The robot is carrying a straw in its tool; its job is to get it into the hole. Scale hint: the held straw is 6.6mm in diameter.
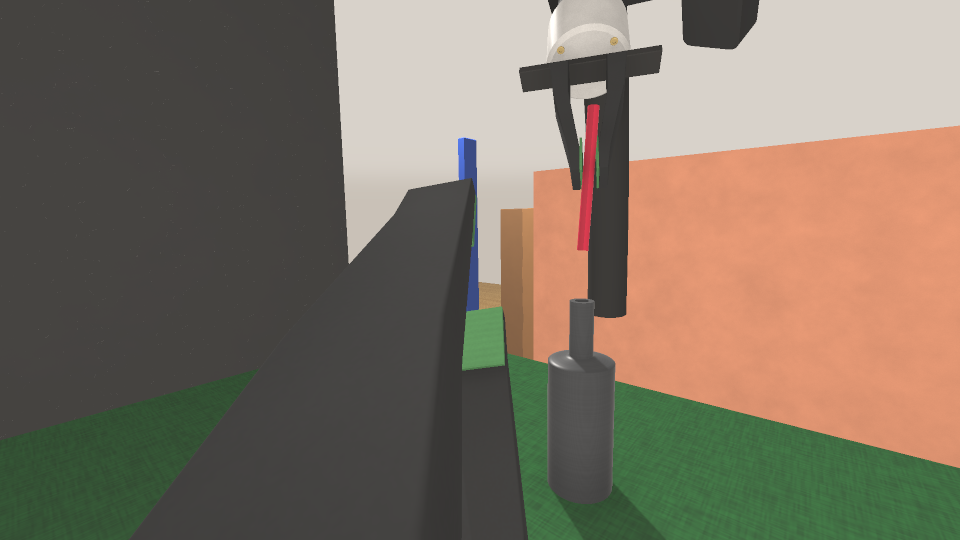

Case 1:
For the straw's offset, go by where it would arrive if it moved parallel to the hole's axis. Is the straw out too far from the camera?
Yes

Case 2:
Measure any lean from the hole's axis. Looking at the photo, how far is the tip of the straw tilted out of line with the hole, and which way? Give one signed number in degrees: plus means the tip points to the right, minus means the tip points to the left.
-3.4°

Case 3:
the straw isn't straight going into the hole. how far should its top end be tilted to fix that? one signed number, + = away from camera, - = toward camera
-4.2°

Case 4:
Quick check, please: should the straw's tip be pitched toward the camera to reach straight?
No
